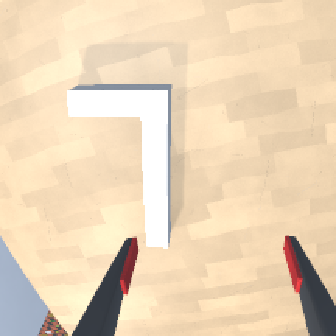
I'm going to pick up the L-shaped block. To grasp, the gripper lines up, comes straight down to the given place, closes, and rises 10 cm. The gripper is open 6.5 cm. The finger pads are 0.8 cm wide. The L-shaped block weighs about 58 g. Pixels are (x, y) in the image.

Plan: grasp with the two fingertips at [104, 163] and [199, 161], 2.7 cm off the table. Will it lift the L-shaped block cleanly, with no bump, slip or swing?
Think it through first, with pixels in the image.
Way in: clear.
Between the pads: nothing. They close 0.6 cm short of it.
Answer: No
